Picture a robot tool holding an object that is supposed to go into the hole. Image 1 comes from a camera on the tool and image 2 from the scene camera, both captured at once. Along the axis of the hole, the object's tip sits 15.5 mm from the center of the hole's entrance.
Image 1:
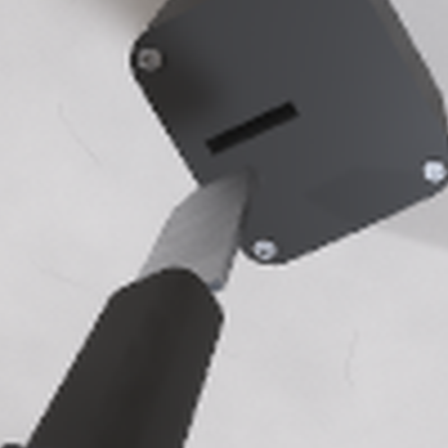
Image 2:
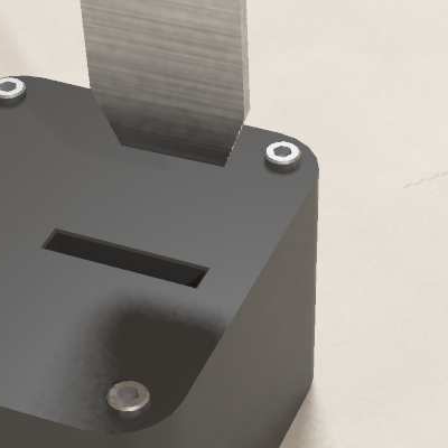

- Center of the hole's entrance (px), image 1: (251, 128)
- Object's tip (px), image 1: (222, 179)
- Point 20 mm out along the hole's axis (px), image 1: (240, 165)
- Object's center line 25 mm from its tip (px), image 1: (201, 229)
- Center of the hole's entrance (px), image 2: (124, 257)
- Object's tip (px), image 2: (173, 153)
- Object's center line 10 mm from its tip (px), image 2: (168, 83)
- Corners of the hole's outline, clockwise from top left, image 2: (56, 230), (206, 268), (195, 286), (43, 246)
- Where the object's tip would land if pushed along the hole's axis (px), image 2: (178, 256)
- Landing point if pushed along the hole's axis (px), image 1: (232, 150)
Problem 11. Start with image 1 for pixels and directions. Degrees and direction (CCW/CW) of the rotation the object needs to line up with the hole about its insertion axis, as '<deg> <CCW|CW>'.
2 CW
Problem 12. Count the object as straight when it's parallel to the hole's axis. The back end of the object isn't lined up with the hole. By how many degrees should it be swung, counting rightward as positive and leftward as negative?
+2°
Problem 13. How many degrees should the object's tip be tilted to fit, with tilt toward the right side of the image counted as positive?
-2°
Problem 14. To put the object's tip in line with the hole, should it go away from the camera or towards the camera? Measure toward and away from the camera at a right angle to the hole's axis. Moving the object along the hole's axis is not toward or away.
Towards
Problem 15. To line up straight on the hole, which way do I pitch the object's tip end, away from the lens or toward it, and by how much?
Toward the lens, 2°
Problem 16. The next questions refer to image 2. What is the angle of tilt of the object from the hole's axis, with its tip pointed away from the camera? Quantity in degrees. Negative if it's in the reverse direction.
2
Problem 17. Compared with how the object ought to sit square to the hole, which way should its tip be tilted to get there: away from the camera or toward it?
Toward it
